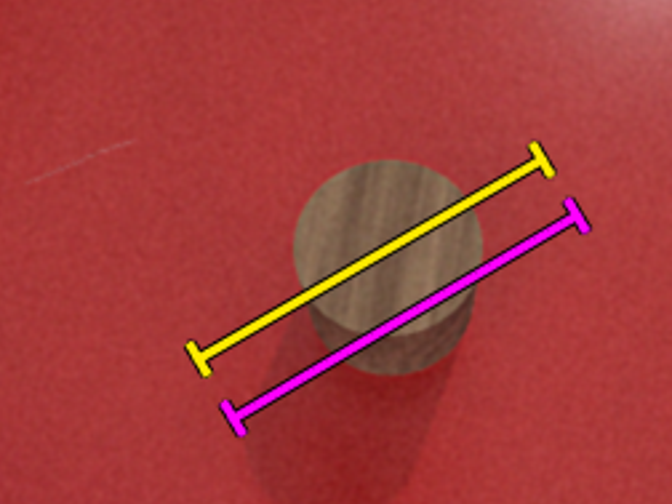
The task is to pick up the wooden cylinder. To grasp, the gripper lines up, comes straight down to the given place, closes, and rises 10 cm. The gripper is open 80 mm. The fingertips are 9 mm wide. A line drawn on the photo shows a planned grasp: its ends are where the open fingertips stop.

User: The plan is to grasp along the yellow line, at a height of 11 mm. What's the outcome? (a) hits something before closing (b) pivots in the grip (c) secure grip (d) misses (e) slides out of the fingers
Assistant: c
